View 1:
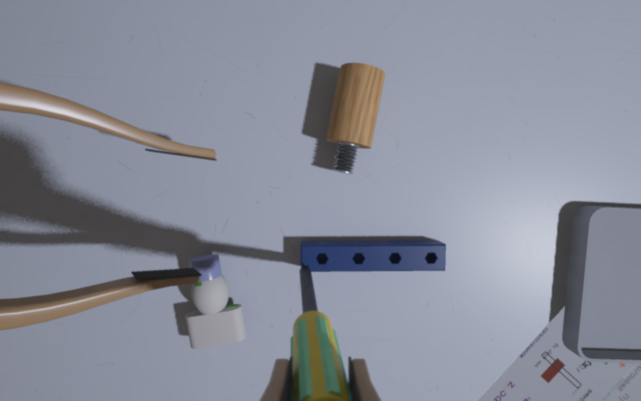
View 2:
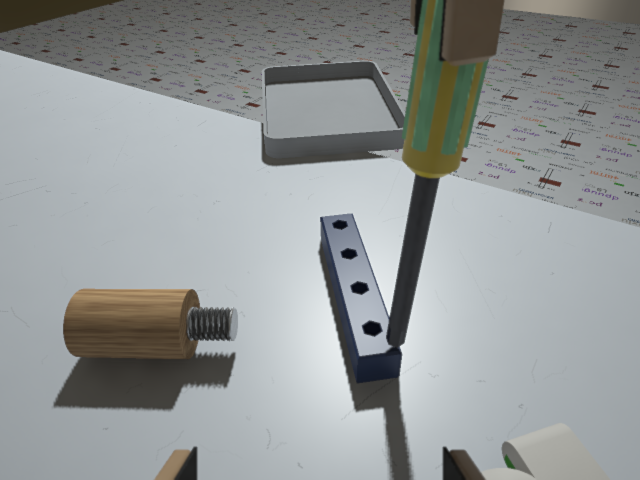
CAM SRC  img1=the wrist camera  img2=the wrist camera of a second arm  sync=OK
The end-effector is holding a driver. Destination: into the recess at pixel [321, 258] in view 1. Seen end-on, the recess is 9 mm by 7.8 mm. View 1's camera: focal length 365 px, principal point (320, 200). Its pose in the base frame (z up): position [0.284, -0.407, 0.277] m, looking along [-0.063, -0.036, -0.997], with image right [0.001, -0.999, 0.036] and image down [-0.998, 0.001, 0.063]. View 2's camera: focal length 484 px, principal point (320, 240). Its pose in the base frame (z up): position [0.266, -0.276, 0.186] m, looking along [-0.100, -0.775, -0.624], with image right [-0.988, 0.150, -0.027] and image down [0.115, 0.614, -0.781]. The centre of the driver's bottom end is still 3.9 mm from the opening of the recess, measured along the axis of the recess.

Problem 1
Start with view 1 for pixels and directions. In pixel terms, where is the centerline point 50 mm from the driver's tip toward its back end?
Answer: (308, 299)
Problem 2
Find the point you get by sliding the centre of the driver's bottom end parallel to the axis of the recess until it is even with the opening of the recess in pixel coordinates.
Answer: (305, 268)
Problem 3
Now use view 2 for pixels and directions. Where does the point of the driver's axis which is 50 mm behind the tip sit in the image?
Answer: (413, 247)
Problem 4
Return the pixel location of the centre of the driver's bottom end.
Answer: (394, 341)
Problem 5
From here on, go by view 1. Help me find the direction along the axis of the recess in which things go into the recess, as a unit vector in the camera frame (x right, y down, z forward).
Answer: [-0.04, -0.06, 1.00]
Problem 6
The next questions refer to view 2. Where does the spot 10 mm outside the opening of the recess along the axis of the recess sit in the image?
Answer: (373, 313)
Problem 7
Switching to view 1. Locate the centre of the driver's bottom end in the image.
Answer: (305, 270)
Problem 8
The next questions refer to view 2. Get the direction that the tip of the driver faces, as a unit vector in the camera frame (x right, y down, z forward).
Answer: [-0.05, 0.82, 0.58]
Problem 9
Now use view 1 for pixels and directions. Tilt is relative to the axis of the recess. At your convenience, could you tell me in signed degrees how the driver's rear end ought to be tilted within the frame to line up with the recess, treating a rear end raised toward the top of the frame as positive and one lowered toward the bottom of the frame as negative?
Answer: +5°
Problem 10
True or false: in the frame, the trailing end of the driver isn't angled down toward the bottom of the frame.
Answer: False
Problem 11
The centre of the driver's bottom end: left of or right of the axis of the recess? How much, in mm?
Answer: Left, 12.0 mm
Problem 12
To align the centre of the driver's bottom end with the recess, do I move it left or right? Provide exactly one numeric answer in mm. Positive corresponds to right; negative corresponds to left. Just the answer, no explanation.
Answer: 12.0
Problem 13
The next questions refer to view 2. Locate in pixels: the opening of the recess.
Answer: (372, 328)
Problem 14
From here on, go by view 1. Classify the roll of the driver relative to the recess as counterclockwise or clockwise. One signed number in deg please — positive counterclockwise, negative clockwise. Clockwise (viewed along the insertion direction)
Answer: 1
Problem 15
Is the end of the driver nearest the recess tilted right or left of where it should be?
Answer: left
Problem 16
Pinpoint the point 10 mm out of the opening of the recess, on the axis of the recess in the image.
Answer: (322, 262)
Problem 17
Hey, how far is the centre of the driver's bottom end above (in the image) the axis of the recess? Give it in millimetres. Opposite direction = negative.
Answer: -6.9
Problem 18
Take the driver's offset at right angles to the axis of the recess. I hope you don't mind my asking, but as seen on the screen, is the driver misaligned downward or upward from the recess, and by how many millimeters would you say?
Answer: Downward, 6.9 mm
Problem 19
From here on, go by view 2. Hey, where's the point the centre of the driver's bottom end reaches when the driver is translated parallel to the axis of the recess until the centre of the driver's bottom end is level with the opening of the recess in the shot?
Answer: (394, 347)
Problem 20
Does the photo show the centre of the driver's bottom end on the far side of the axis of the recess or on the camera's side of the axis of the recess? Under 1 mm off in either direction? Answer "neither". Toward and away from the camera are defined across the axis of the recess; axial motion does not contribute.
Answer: Camera's side
